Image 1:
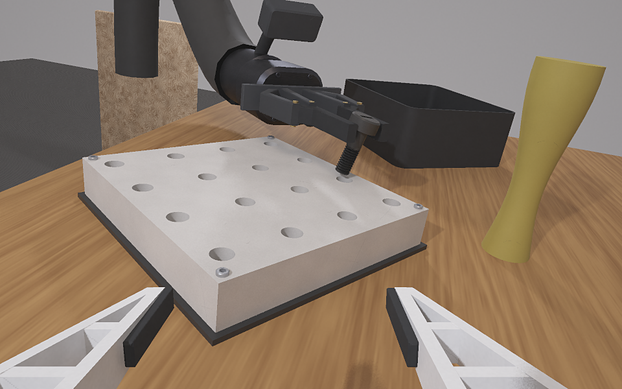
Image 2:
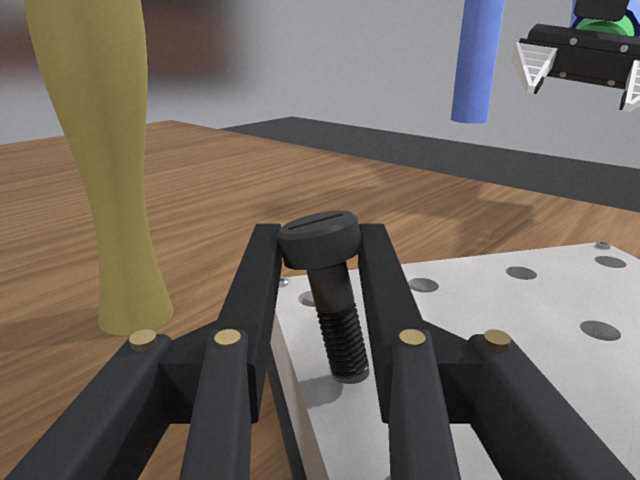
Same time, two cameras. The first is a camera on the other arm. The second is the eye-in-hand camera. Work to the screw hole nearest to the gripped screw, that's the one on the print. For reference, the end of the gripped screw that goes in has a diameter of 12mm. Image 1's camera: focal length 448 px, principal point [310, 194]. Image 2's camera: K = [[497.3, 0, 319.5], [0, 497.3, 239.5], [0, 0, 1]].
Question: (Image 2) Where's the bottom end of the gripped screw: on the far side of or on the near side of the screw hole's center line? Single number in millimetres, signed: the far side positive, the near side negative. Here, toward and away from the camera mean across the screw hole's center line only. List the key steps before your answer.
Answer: Image 2: tip at [350, 368], screw hole at [348, 370]
Image 1: tip at [341, 171], screw hole at [344, 179]
Let g be the gap along the axis, d the offset away from image 2's camera, and s the offset to the right in image 2
s ≈ 0.4 mm
In image 2 it looks 0.4 mm out along the axis: 0.79 g + 0.61 d = 0.4
In image 1 it looks 5.6 mm out along the axis: 0.94 g - 0.29 d - 0.18 s = 5.6
Solving: g = 4.5 mm, d = -5.1 mm
Answer: -5.1

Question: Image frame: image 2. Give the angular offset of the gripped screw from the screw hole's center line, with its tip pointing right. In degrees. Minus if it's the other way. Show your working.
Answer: Tip at [350, 368]
30 mm back along its center line: [328, 276]
If it were straight, that would be at [352, 279]
The difference has a component of 24.5 px left
At about 3.58 px/mm, that's 24.5 / 3.58 = 6.8 mm
Its rear end leans asin(6.8 / 30) = 13° that way, so its tip points right
Answer: 13

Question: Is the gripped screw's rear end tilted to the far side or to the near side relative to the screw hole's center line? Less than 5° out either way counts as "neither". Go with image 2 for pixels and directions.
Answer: Far side

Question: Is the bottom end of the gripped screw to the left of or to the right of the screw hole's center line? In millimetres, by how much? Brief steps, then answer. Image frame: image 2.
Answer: Tip at [350, 368], screw hole at [348, 370]
Gap along the axis ≈ 4.4 mm
Pushed straight in, it lands at [349, 380]
Its miss has a component of 1.4 px right
Scale that way ≈ 3.26 px/mm
Offset = 1.4 / 3.26 = 0.4 mm
Answer: 0.4 mm right
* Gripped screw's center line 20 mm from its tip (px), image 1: [352, 148]
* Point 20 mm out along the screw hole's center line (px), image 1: [348, 155]
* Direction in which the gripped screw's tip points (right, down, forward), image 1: [-0.38, 0.85, 0.36]
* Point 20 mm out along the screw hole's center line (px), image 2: [350, 315]
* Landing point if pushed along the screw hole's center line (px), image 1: [340, 177]
